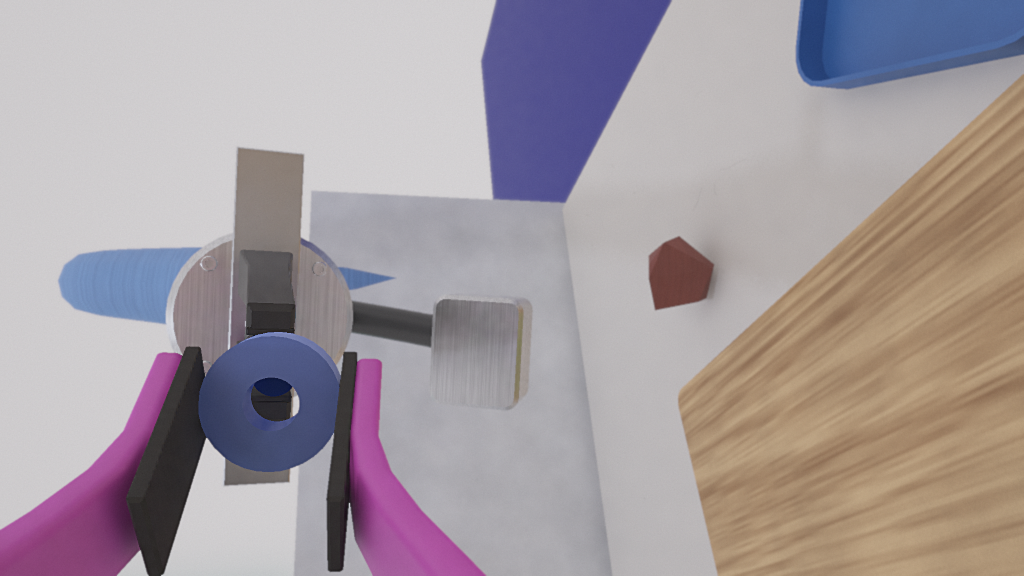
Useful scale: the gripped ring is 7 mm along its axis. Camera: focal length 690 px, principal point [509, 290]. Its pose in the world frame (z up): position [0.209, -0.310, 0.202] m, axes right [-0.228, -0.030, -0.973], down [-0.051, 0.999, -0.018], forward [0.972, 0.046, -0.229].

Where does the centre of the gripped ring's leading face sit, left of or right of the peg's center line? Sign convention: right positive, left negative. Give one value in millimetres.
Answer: 0.4

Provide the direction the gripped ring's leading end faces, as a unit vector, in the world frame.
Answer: [1.00, 0.01, -0.06]

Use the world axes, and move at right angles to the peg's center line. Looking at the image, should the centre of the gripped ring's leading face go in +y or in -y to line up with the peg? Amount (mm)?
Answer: -y, 3.2 mm

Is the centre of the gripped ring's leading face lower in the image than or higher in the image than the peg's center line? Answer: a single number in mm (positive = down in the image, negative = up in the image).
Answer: 3.2

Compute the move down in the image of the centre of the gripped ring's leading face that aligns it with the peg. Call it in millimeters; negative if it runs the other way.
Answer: -3.2

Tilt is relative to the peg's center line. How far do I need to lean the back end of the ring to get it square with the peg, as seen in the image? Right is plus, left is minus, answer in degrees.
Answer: 10°

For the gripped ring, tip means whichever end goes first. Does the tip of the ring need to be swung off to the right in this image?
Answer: No.
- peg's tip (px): [274, 374]
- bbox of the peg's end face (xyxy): [251, 353, 297, 396]
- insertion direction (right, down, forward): [-0.34, -0.05, 0.94]
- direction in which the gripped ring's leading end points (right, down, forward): [-0.17, -0.04, 0.98]
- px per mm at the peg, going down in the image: 5.6
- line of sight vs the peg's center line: 10°

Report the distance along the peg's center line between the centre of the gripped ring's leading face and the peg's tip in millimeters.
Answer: Hard to tell when looking along the axis: roughly 0 to 14 mm. A side view would settle it.
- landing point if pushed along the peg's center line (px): [277, 392]
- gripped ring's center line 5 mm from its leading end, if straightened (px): [278, 402]
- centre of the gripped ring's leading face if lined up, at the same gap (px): [275, 377]
